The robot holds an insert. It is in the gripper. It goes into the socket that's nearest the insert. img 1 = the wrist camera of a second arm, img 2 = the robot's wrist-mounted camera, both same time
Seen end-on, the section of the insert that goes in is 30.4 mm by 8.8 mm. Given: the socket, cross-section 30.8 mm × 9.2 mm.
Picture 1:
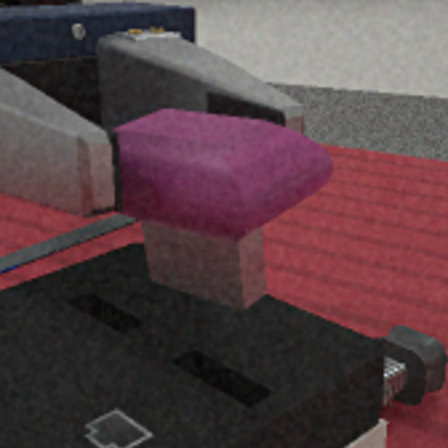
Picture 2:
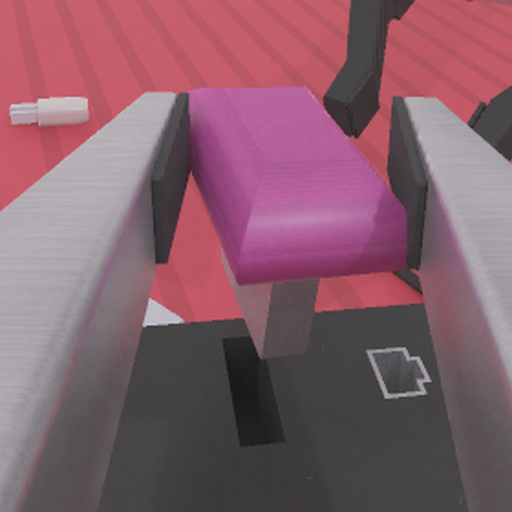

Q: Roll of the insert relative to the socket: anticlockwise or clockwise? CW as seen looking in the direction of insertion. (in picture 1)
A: anticlockwise
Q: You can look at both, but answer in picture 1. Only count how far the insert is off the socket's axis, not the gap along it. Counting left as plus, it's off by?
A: 2.6 mm
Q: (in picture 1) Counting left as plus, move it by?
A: -2.6 mm
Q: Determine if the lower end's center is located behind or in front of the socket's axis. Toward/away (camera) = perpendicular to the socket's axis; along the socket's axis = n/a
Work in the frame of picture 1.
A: behind
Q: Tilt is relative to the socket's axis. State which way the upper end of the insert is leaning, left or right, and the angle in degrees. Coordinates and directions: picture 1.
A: Left, 4 degrees
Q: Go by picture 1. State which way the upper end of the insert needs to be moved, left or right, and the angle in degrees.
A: Right, 4 degrees
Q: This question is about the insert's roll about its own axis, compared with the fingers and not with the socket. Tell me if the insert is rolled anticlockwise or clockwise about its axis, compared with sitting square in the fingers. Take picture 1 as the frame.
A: anticlockwise
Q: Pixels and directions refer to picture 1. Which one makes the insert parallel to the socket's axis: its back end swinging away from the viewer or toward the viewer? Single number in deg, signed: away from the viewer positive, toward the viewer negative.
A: 3
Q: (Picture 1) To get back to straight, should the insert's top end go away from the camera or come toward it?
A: Away
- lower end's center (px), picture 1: [206, 288]
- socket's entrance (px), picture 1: [220, 376]
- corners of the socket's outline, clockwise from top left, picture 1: [168, 361], [194, 348], [275, 392], [249, 408]
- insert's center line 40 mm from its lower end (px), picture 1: [188, 129]
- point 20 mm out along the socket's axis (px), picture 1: [217, 308]
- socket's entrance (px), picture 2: [251, 386]
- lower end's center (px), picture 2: [259, 305]
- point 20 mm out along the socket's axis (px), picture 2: [254, 311]
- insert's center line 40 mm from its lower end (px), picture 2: [286, 125]
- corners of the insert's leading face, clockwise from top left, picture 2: [221, 263], [259, 259], [303, 353], [260, 359]
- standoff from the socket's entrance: 24.5 mm
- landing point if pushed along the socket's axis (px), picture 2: [254, 398]
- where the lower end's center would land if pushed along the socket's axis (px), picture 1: [210, 371]
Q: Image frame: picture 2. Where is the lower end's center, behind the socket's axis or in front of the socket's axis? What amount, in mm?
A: in front, 3.5 mm
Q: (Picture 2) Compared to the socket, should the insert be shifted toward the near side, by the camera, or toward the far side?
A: Toward the far side, 3.5 mm.
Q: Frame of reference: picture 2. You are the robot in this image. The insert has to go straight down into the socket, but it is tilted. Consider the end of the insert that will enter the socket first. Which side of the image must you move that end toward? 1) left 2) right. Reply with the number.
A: 2
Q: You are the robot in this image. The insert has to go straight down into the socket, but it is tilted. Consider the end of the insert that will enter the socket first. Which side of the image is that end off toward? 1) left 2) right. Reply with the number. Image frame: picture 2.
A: 1
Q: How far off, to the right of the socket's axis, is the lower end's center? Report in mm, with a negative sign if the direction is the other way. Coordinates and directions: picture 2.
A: 0.9
